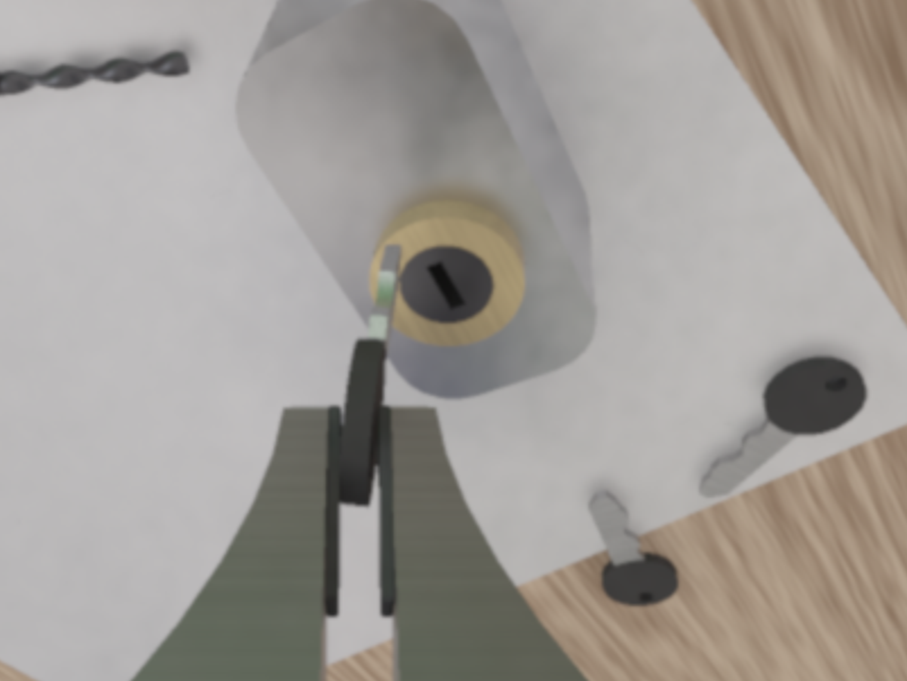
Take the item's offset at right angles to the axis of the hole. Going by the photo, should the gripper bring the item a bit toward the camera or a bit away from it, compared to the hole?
A bit away from the camera, 9.5 mm.
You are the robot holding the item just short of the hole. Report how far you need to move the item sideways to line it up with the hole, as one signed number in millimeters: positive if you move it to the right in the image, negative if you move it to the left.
+7.9 mm
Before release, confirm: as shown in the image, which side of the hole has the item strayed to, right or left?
Left
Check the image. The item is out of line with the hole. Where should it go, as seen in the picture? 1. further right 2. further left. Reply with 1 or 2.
1
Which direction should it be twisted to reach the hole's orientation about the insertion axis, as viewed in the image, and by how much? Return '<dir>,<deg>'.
counterclockwise,30.5
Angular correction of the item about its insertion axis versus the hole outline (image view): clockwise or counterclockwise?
counterclockwise
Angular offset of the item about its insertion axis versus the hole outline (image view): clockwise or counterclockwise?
clockwise
